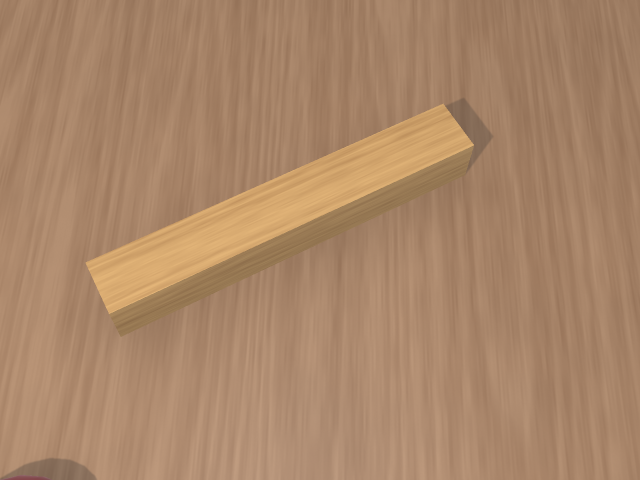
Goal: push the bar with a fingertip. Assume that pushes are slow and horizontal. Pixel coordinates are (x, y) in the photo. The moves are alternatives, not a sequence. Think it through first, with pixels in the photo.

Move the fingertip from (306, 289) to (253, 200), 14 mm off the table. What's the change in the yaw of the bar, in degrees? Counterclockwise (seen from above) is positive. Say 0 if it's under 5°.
Center of mass: (288, 215)
Looking along the push, its line passes 12 mm left of the center of mass.
Pushing on the left turns it clockwise.
Answer: -11

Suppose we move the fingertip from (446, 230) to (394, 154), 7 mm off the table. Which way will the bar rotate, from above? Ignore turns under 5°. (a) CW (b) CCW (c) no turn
Center of mass: (288, 215)
Looking along the push, its line passes 77 mm right of the center of mass.
Pushing on the right turns it counterclockwise.
Answer: b

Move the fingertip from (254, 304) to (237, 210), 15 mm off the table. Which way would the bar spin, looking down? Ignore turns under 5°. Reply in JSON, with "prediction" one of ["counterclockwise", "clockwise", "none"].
Center of mass: (288, 215)
Looking along the push, its line passes 27 mm left of the center of mass.
Pushing on the left turns it clockwise.
Answer: {"prediction": "clockwise"}

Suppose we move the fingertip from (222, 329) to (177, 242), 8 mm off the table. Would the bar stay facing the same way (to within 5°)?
Center of mass: (288, 215)
Looking along the push, its line passes 60 mm left of the center of mass.
Pushing on the left turns it clockwise.
Answer: No

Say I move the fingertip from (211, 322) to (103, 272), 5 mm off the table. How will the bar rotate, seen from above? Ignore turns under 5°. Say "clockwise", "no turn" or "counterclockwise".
Center of mass: (288, 215)
Looking along the push, its line passes 71 mm left of the center of mass.
Pushing on the left turns it clockwise.
Answer: clockwise
